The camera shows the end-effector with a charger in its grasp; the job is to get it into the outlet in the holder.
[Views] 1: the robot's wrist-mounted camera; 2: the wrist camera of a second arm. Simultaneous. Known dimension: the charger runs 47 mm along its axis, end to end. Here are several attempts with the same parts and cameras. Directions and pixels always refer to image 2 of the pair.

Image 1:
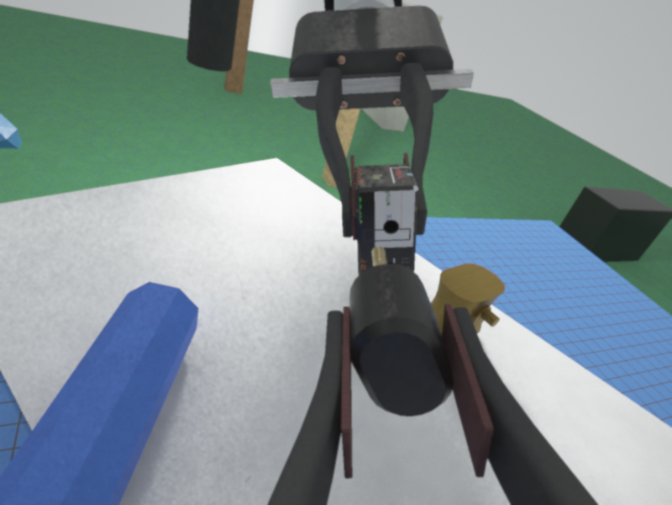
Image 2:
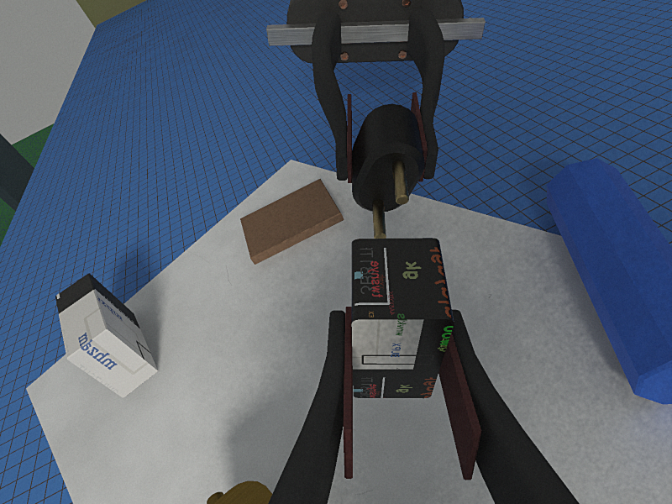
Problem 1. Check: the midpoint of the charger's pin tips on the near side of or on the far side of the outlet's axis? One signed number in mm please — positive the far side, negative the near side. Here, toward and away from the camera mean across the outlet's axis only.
-4.5
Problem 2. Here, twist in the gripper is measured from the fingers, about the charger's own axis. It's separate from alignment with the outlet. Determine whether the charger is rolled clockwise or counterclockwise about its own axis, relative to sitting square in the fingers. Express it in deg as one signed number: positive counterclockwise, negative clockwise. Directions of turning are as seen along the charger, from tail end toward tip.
20
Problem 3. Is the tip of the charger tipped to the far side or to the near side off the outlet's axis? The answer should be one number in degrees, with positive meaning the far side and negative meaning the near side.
0
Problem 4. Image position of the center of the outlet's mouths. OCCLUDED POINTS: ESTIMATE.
[384, 291]
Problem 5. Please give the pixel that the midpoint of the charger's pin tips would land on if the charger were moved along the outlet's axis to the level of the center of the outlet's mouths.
[396, 281]
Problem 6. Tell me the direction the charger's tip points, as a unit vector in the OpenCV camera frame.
[-0.02, 0.76, -0.65]
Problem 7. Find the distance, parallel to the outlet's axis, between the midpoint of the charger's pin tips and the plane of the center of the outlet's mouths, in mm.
26.0 mm

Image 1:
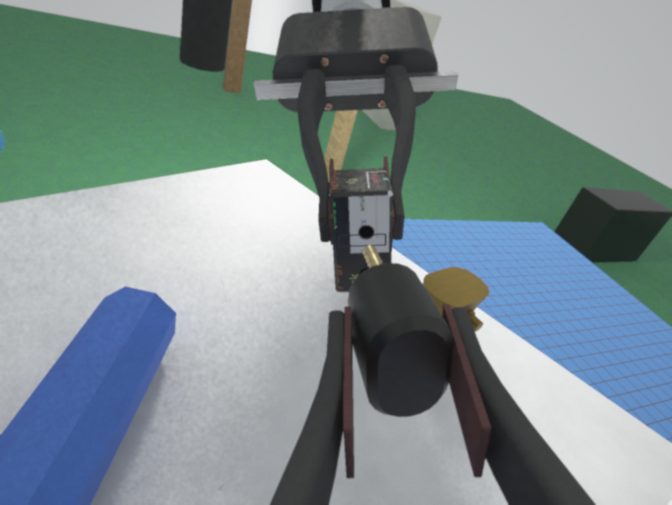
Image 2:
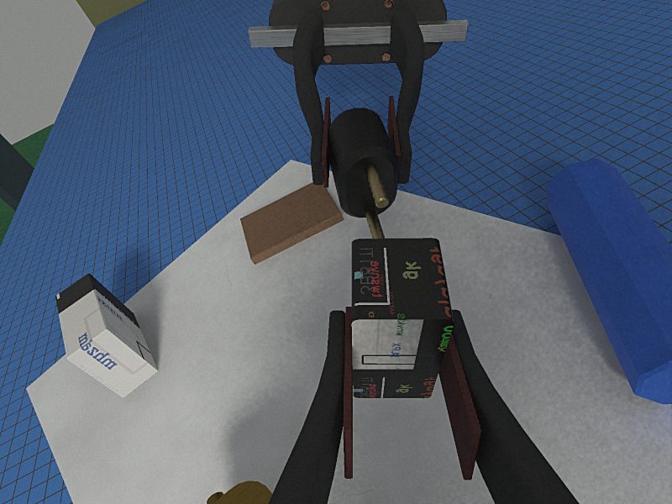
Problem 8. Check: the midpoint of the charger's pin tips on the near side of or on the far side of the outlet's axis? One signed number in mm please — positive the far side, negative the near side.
-5.4
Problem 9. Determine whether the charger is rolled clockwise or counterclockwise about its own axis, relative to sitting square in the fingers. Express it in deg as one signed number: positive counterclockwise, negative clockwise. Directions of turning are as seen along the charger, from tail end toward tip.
0
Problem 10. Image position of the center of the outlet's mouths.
[384, 291]
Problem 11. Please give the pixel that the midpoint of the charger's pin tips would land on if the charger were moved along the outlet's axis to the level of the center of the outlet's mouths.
[385, 280]
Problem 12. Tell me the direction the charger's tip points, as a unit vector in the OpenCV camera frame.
[0.16, 0.75, -0.65]
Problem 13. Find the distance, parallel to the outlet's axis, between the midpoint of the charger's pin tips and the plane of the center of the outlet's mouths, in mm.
23.5 mm

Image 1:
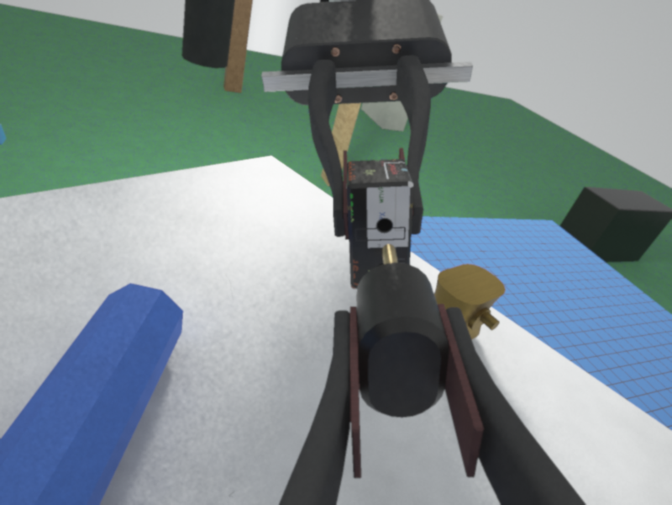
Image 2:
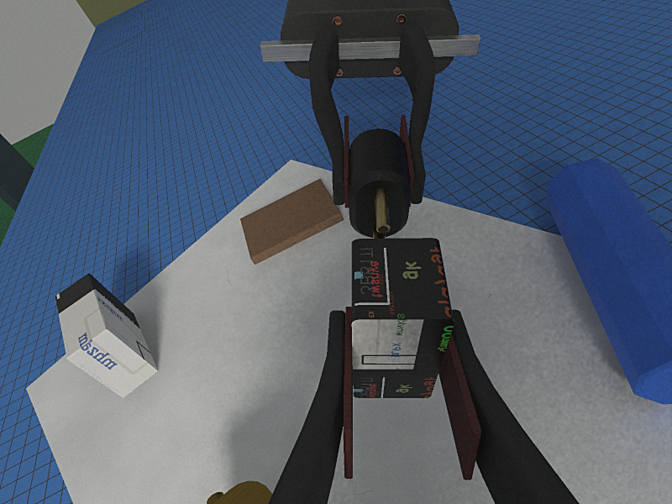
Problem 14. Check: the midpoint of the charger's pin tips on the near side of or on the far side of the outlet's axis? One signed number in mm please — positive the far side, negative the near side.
0.0
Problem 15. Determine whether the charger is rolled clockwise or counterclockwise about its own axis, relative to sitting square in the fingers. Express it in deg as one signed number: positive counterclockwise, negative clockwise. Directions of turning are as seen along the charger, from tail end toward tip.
0
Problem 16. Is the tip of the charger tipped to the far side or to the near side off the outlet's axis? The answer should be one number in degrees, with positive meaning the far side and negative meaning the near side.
0
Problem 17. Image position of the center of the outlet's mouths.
[384, 291]
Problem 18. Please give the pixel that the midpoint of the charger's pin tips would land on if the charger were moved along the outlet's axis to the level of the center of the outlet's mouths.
[384, 291]
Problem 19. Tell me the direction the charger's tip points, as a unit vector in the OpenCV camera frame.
[-0.02, 0.76, -0.65]
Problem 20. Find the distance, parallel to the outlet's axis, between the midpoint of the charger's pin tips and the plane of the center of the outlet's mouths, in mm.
17.3 mm
